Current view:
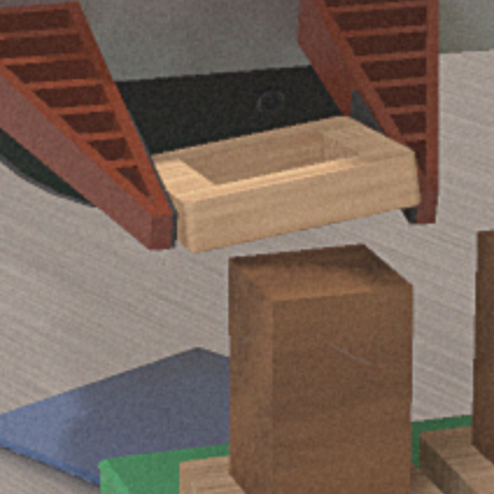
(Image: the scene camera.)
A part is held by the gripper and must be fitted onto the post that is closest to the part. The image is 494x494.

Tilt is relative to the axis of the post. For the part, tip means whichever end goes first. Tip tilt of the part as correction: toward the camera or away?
As correction, the tip should be tilted 3.3° away from the camera.
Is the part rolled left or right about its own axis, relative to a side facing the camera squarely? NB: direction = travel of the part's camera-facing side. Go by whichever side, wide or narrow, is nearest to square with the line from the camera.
Right
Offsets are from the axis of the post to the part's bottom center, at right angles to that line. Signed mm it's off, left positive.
6.8 mm
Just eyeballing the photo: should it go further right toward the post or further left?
It should go further right.
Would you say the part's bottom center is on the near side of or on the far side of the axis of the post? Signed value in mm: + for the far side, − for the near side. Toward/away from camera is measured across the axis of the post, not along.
4.9
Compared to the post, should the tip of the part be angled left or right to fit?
Left.
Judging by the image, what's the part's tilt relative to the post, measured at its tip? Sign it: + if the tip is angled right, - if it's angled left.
8.3°
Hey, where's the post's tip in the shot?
(319, 271)
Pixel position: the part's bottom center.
(275, 206)
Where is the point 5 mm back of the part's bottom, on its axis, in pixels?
(270, 174)
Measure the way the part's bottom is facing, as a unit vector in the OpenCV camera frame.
[0.16, 0.94, 0.29]
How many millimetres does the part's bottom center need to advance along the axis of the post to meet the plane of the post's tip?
8.9 mm
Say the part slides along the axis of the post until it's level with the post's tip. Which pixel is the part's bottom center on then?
(275, 261)
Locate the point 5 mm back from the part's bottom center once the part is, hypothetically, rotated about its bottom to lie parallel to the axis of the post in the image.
(275, 175)
